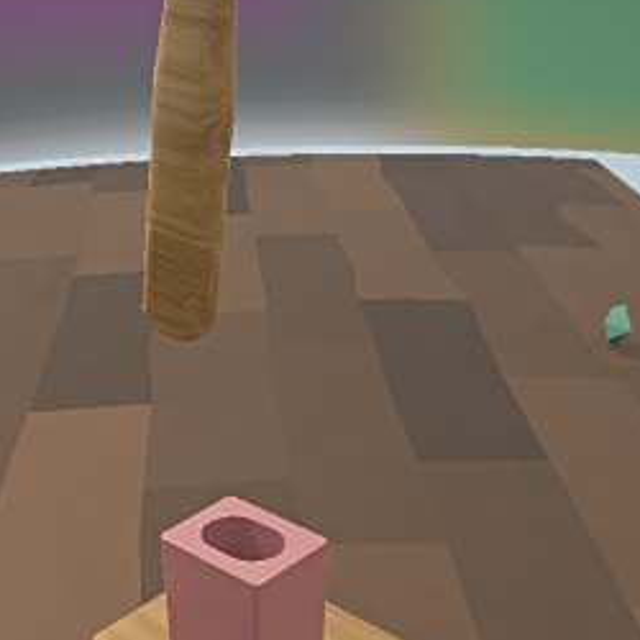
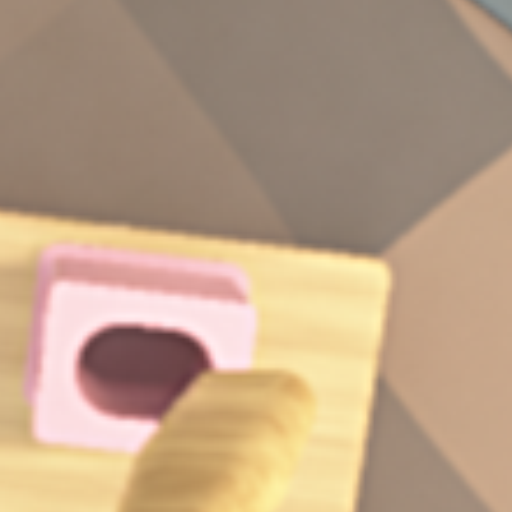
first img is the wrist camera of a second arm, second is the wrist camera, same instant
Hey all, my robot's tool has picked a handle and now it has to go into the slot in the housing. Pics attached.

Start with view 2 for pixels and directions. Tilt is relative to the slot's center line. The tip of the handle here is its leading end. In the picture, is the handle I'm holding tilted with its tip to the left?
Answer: No
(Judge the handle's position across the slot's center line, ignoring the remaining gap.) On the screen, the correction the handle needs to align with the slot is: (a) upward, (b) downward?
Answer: (b) downward
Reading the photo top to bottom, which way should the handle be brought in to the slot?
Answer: Toward the bottom
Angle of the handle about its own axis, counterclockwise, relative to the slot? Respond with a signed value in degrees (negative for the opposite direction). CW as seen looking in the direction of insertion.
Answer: +7.5
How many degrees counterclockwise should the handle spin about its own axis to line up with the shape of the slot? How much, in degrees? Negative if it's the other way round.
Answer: -7.5
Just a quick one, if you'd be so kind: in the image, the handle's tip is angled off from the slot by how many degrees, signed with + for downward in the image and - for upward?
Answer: +1.6°
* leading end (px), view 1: [177, 331]
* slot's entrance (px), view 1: [243, 538]
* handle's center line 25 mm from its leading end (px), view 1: [185, 221]
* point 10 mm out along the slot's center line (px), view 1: [241, 499]
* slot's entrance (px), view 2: [145, 373]
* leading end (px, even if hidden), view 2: [254, 402]
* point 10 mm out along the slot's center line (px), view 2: [147, 384]
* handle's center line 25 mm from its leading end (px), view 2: [235, 432]
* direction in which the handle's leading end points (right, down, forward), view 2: [0.14, -0.20, 0.97]
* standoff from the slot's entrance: 48.4 mm
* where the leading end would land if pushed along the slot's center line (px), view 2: [225, 346]
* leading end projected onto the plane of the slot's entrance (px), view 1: [190, 530]
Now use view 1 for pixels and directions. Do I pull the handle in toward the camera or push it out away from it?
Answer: Pull it in toward the camera, 4.3 mm.
